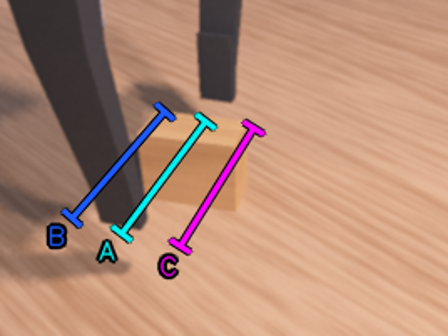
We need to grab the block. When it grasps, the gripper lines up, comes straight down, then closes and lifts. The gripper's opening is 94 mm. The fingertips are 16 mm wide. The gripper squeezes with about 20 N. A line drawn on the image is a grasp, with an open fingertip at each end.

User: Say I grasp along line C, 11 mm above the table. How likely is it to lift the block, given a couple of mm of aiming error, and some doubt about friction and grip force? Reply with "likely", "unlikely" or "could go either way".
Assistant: likely
